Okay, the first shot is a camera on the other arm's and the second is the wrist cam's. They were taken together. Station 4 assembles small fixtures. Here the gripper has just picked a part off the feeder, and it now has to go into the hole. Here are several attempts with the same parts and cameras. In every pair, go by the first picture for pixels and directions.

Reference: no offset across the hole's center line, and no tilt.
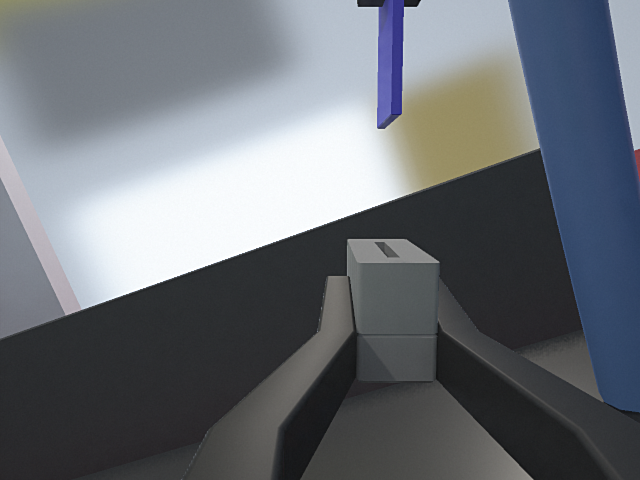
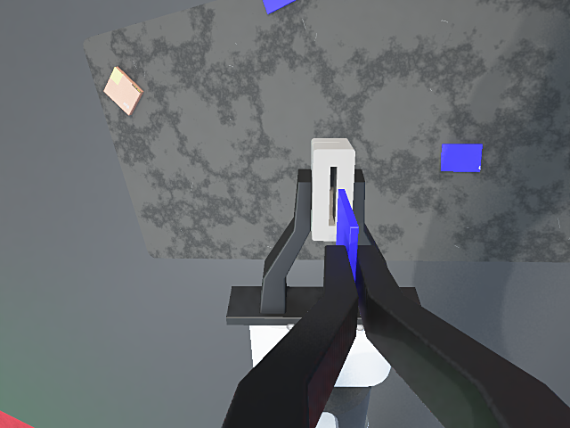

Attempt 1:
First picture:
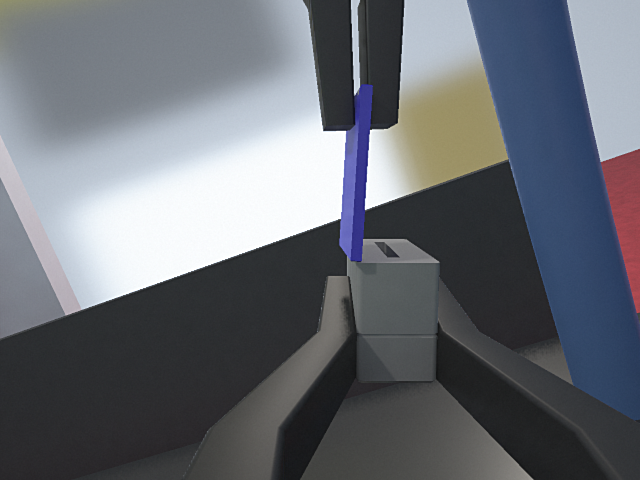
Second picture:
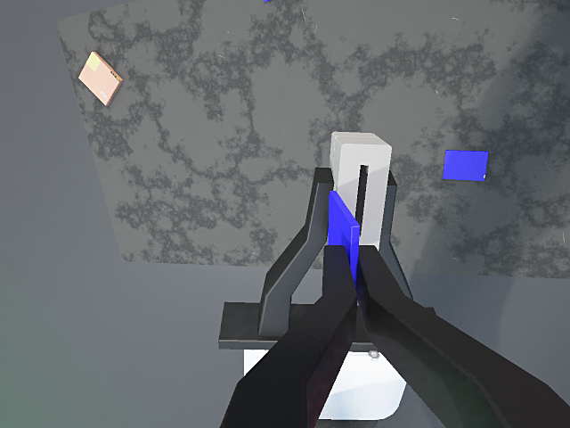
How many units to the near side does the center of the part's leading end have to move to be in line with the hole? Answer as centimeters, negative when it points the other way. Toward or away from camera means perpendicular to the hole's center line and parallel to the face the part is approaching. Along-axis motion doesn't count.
-0.91

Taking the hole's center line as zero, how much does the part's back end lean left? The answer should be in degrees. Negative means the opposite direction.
-3

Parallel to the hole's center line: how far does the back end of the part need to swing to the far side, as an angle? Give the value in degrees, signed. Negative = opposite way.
-1
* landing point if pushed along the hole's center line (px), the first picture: (349, 254)

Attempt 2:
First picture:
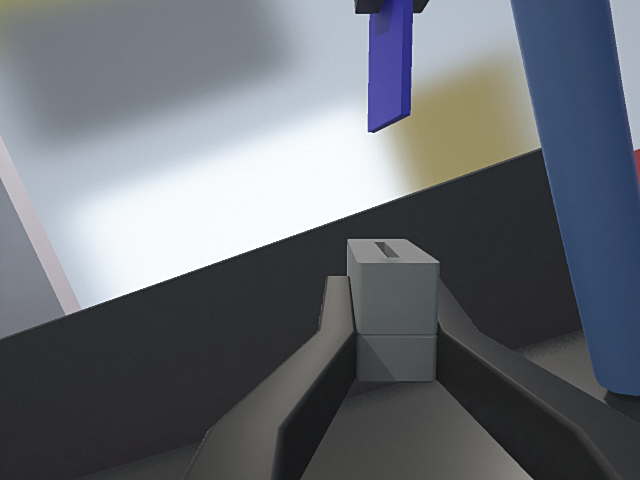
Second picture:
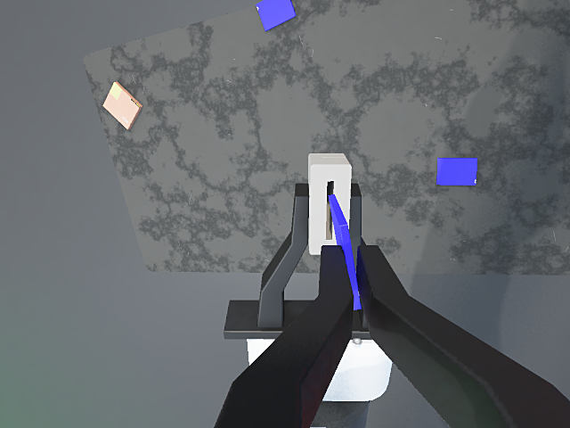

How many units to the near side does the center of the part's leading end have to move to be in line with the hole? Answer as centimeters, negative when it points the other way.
0.30

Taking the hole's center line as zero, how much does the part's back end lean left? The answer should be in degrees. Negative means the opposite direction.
0

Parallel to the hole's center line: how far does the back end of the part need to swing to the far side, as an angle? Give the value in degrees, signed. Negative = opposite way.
-3
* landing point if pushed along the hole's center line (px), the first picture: (384, 247)

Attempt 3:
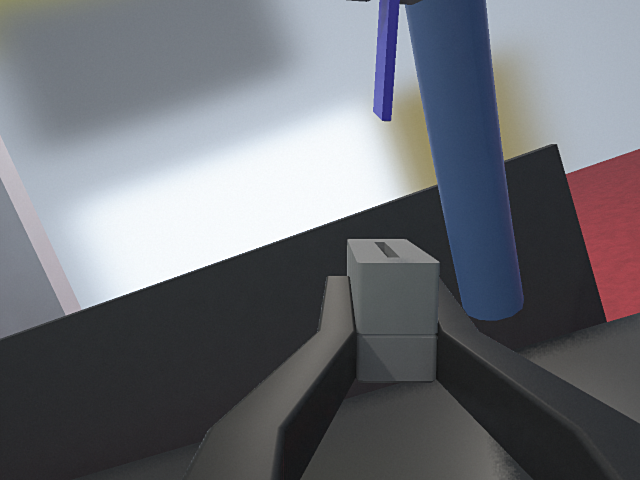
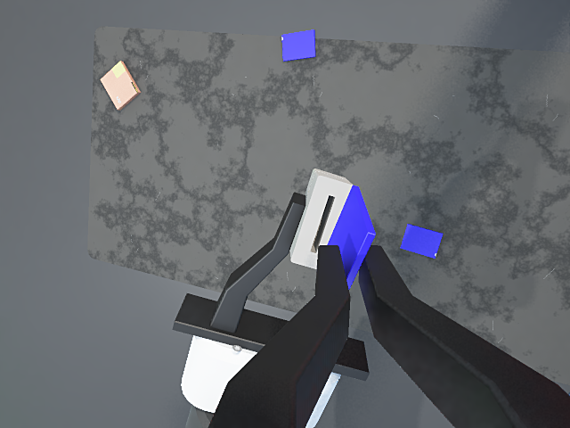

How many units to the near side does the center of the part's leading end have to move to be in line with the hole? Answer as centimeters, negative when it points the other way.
1.04

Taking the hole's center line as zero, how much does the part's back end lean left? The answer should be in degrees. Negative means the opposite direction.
-3

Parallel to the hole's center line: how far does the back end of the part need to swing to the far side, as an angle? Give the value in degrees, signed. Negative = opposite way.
13
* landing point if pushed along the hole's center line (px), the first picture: (379, 243)

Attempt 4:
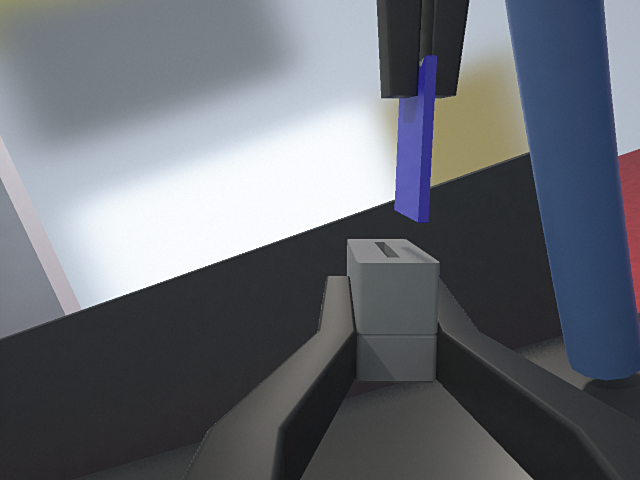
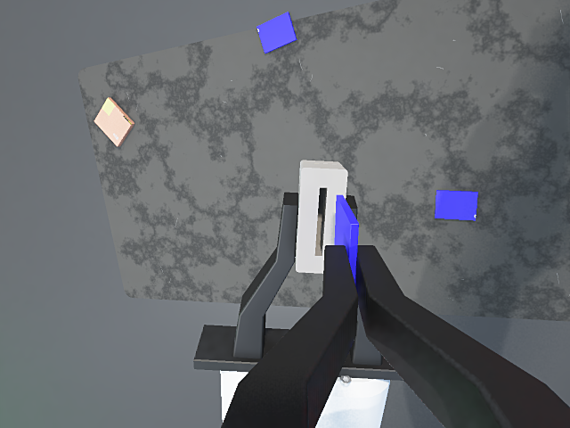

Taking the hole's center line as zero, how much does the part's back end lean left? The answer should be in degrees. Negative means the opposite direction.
-1

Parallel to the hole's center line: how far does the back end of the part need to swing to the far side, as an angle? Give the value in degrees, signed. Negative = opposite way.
2
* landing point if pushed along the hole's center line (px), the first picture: (408, 249)

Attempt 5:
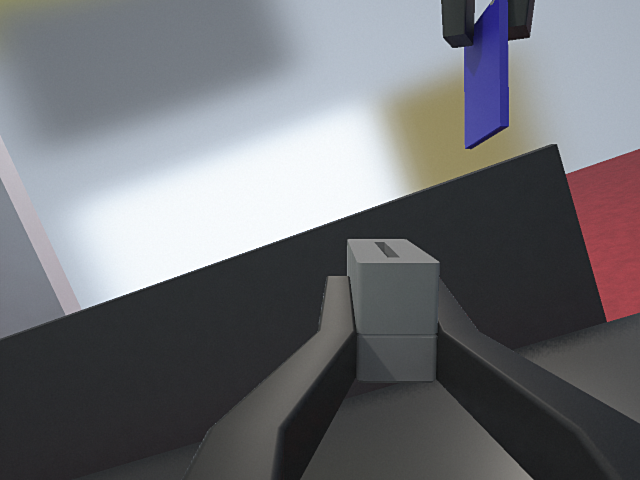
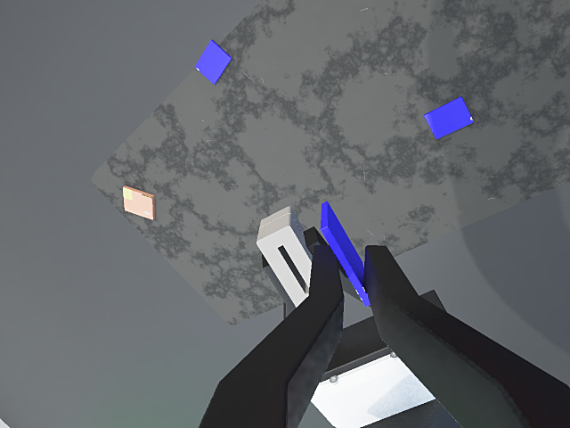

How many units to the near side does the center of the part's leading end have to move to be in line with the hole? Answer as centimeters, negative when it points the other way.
2.31

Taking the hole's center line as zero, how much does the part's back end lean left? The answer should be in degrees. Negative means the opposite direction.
2

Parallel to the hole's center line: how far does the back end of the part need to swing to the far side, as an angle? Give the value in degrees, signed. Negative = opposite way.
-8
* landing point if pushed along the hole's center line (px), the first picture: (480, 239)
